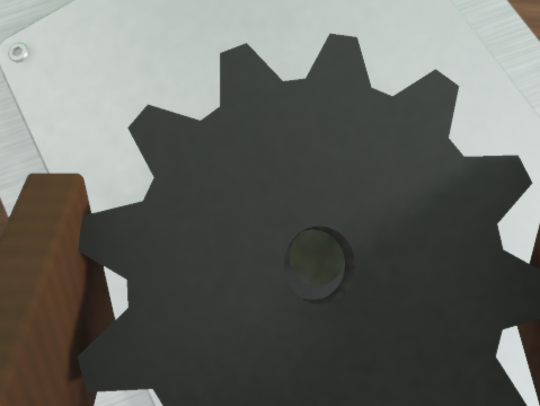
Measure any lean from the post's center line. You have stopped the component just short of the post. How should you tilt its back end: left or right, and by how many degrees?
Left, 7°

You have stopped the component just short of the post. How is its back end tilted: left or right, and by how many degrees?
Right, 7°

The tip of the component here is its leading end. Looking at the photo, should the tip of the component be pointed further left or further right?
It should be pointed further right.

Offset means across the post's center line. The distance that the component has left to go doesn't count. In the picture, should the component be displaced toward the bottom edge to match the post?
No

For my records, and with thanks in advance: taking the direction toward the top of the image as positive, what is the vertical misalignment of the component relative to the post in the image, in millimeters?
-0.9 mm
